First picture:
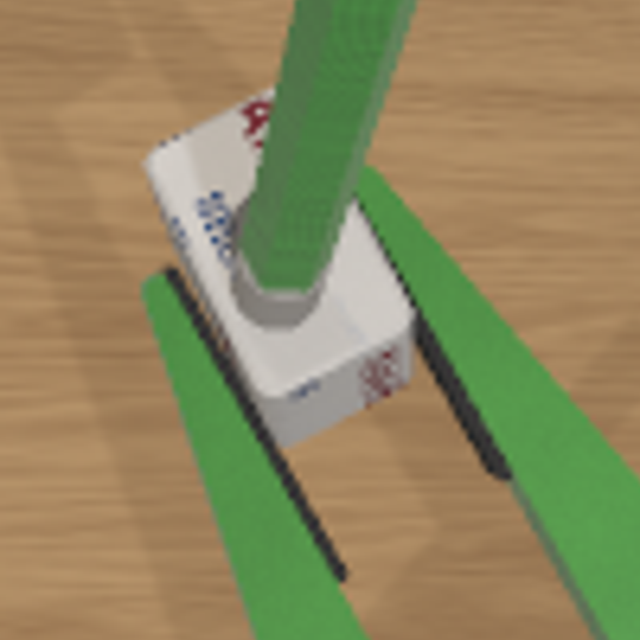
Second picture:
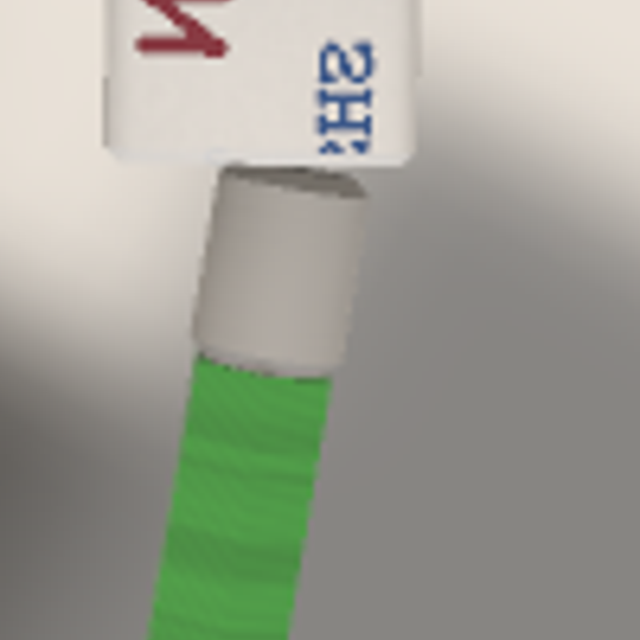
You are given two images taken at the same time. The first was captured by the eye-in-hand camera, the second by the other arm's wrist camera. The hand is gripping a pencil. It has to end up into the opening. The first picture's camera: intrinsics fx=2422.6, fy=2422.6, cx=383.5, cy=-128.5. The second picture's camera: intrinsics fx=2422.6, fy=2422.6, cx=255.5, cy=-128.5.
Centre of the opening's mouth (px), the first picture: (276, 233)
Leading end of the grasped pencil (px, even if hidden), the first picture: (275, 289)
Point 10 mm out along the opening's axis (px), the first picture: (271, 206)
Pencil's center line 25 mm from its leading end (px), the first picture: (299, 205)
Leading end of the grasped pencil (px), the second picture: (297, 168)
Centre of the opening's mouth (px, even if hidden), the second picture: (246, 150)
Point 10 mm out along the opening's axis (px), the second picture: (243, 313)
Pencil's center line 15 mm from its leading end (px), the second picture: (253, 418)
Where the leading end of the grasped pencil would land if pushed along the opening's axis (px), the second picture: (297, 156)
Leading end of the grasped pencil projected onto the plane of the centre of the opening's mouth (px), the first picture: (276, 291)
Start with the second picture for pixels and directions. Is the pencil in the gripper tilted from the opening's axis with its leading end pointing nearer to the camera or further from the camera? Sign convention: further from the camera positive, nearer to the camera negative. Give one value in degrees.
1
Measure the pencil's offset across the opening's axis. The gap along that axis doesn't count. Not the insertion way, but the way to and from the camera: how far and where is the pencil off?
5.2 mm too close to the camera
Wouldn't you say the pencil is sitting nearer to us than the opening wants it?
Yes
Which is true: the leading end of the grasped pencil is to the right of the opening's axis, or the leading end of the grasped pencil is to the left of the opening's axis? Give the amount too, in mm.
3.1 mm right
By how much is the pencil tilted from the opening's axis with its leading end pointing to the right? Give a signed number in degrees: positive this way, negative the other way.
9
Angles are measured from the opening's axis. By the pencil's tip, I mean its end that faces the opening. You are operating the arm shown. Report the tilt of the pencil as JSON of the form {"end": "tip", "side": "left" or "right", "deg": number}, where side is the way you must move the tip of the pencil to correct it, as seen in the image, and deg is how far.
{"end": "tip", "side": "left", "deg": 9}
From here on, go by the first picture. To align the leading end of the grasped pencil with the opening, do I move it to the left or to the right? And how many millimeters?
1.2 mm right
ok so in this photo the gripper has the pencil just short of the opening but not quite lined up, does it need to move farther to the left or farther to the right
farther to the right
